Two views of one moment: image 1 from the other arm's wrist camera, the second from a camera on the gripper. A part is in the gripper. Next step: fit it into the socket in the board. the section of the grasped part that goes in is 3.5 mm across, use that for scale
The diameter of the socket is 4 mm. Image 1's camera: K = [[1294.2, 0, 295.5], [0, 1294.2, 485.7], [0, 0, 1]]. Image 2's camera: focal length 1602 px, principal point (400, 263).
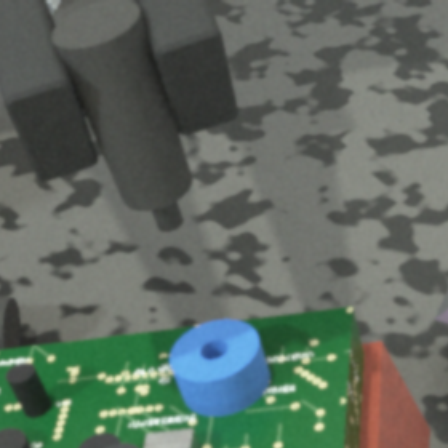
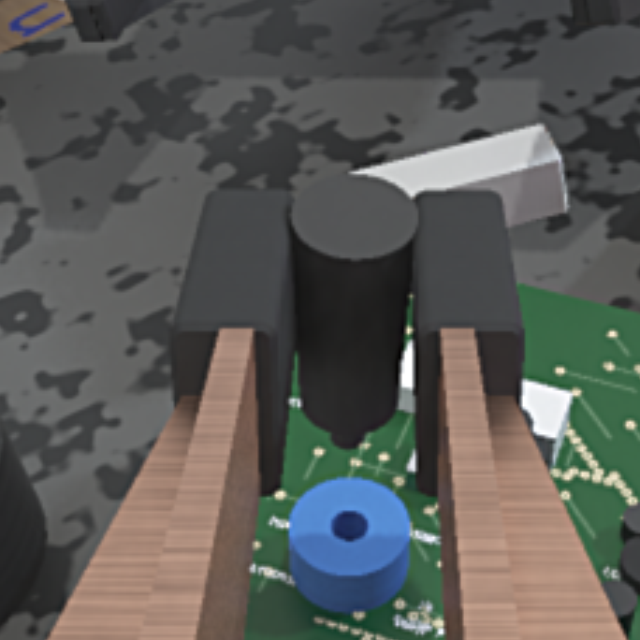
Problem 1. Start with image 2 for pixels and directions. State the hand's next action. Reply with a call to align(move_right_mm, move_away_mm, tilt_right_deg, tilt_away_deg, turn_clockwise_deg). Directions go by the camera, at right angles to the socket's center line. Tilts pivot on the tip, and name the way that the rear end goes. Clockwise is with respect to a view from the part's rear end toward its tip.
align(0.2, 3.8, -1, 0, 0)
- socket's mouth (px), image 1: (214, 349)
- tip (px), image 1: (171, 224)
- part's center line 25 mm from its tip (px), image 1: (104, 47)
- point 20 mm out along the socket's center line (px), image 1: (172, 231)
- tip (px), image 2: (347, 436)
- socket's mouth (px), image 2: (349, 525)
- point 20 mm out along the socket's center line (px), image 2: (349, 396)
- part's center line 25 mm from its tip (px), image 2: (354, 241)
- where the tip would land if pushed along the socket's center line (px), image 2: (347, 555)
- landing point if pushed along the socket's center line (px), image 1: (209, 333)
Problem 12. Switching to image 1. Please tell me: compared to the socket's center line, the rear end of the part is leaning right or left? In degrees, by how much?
left, 1.1°
